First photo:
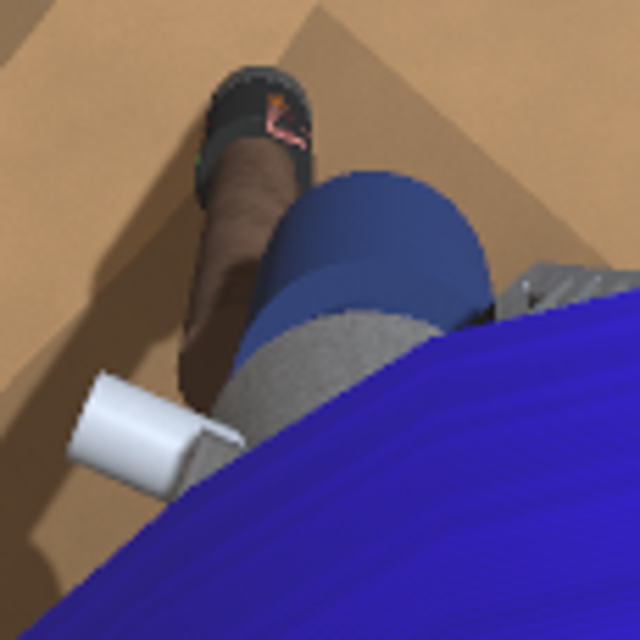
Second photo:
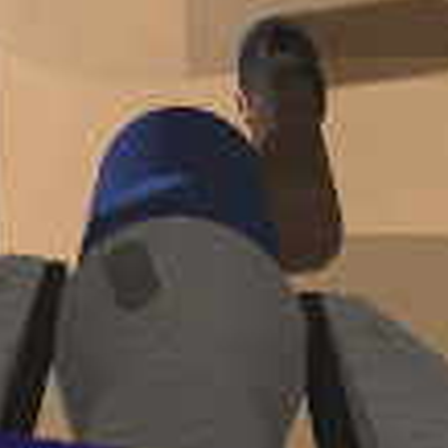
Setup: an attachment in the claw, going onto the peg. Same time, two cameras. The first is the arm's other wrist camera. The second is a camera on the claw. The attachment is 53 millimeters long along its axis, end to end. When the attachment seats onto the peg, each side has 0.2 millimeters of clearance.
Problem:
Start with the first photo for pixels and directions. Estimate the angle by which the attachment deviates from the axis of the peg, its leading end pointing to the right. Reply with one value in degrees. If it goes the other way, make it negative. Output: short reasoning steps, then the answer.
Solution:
Leading end at (374, 286)
10 mm back along its center line: (373, 328)
If it were straight, that would be at (381, 326)
The difference has a component of 8.6 px to the left
At about 10.78 px/mm, that's 8.6 / 10.78 = 0.8 mm
Its rear end leans asin(0.8 / 10) = 5° that way, so its leading end points to the right
Final answer: 5
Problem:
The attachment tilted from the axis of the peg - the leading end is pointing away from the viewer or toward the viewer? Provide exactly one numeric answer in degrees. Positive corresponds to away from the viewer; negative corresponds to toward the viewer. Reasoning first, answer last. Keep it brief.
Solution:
If it were straight, the attachment would be seen about 20° from end-on
It's seen about 21° from end-on
Its rear end leans 21 - 20 = 1° away from the viewer, so its leading end points toward the viewer
Final answer: -1
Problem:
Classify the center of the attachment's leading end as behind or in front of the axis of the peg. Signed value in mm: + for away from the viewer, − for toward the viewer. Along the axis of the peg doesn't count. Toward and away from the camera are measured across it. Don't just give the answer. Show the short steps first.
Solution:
The first photo: leading end at (374, 286), peg at (239, 370)
The second photo: leading end at (181, 192), peg at (296, 226)
Let g be the gap along the axis, d the offset away from the first photo's camera, and s the offset to the right in the first photo
s ≈ 13.8 mm
In the first photo it looks -8.2 mm out along the axis: 0.39 g + 0.91 d - 0.11 s = -8.2
In the second photo it looks -4.8 mm out along the axis: 0.35 g - 0.6 d - 0.72 s = -4.8
Solving: g = 1.2 mm, d = -7.9 mm
Final answer: -7.9
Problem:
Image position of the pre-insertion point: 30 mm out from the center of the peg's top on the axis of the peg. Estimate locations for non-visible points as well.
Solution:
(226, 538)
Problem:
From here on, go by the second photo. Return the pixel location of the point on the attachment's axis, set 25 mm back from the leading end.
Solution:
(180, 284)
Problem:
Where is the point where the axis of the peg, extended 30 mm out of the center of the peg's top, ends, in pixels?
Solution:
(308, 339)
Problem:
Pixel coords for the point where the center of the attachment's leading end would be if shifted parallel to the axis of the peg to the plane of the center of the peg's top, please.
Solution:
(182, 189)
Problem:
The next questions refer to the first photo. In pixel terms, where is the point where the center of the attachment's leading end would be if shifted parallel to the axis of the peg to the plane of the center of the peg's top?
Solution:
(373, 282)
